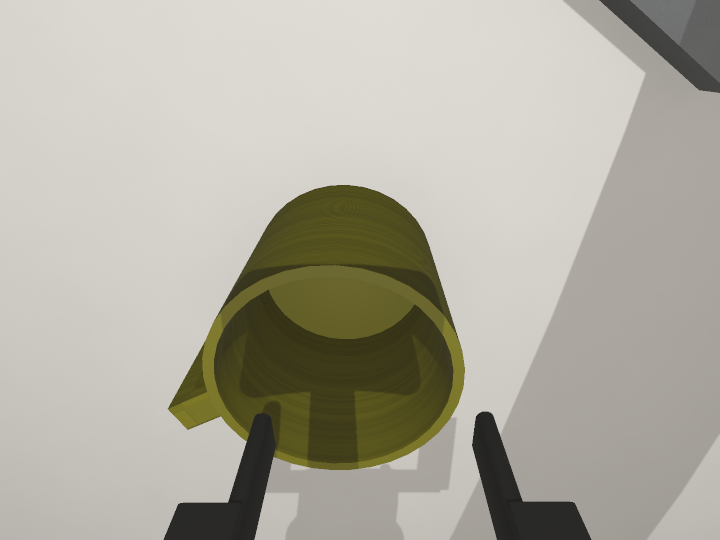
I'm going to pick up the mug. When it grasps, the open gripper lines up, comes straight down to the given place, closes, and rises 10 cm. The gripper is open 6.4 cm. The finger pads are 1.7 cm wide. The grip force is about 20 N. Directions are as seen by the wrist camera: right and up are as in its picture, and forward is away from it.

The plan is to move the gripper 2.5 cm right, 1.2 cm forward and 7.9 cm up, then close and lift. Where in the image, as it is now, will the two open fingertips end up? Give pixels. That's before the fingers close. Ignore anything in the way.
(352, 191) and (536, 187)

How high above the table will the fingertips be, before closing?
3.2 cm

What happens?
A finger hits the mug on the way in.

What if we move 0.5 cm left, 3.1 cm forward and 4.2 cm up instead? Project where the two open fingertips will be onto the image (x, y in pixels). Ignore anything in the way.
(276, 294) and (438, 292)

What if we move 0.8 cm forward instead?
(278, 420) and (465, 419)

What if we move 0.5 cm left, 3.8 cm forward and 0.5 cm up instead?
(281, 382) and (437, 380)

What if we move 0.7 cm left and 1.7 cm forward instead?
(265, 412) and (442, 411)
